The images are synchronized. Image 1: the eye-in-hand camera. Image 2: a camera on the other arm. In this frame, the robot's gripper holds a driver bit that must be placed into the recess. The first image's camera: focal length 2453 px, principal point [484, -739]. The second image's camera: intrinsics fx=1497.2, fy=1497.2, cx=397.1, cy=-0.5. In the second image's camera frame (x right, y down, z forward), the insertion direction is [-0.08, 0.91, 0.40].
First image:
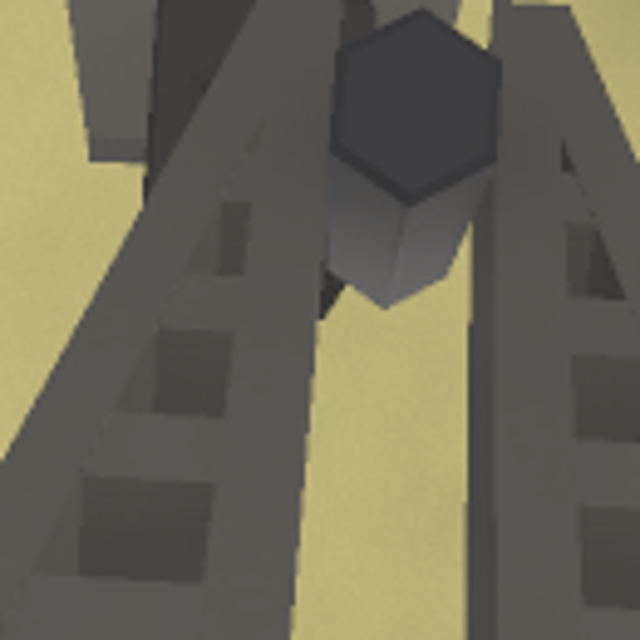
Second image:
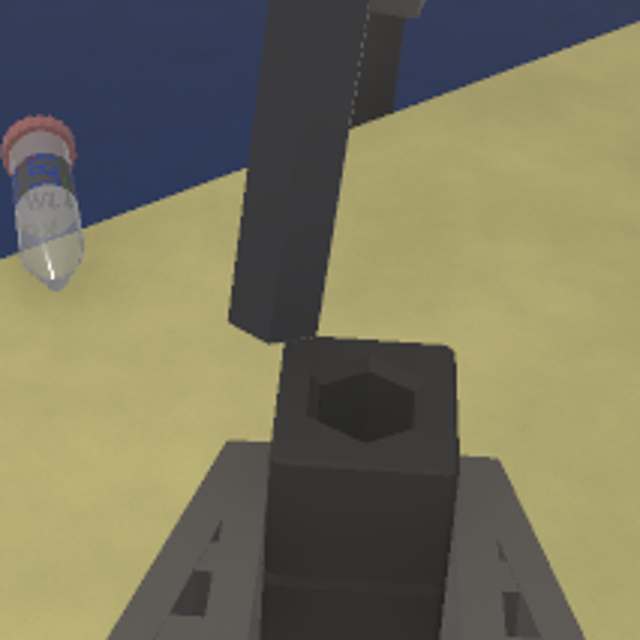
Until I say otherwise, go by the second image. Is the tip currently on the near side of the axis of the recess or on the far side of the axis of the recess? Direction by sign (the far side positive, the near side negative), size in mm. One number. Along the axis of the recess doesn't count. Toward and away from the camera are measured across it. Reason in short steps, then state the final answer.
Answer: Tip at [274, 319], recess at [367, 397]
Gap along the axis ≈ 1.9 mm
Pushed straight in, it lands at [273, 336]
Its miss has a component of 55.1 px to the far side
Scale that way ≈ 7.1 px/mm
Offset = 55.1 / 7.1 = 7.8 mm
Final answer: +7.8
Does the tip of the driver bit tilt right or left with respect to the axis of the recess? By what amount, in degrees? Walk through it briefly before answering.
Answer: Tip at [274, 319]
20 mm back along its center line: [303, 122]
If it were straight, that would be at [284, 124]
The difference has a component of 17.8 px right
At about 11.78 px/mm, that's 17.8 / 11.78 = 1.5 mm
Its rear end leans asin(1.5 / 20) = 4° that way, so its tip points left
Final answer: left, 4°
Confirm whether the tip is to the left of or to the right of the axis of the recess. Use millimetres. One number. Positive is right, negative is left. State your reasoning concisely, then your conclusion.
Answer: Tip at [274, 319], recess at [367, 397]
Gap along the axis ≈ 1.9 mm
Pushed straight in, it lands at [273, 336]
Its miss has a component of 97.9 px left
Scale that way ≈ 11.32 px/mm
Offset = 97.9 / 11.32 = 8.6 mm
Final answer: -8.6
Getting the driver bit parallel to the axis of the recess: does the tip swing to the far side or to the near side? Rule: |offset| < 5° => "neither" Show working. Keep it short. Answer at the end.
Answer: Tip at [274, 319]
20 mm back along its center line: [303, 122]
If it were straight, that would be at [284, 124]
The difference has a component of 3.8 px to the far side
At about 5.66 px/mm, that's 3.8 / 5.66 = 0.7 mm
Its rear end leans asin(0.7 / 20) = 2° that way, so its tip points to the near side
Final answer: neither
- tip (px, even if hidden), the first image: [389, 236]
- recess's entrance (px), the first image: [262, 120]
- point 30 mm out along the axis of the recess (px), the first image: [290, 21]
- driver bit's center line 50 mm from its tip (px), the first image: [413, 118]
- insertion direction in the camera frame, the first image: [-0.13, 0.49, 0.86]
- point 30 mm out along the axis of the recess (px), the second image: [393, 87]
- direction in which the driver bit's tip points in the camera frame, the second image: [-0.15, 0.92, 0.37]
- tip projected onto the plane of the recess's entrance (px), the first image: [386, 241]
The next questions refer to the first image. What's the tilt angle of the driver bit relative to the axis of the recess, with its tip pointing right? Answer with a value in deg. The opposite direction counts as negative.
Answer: +4
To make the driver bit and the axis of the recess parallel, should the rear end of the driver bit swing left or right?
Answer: right
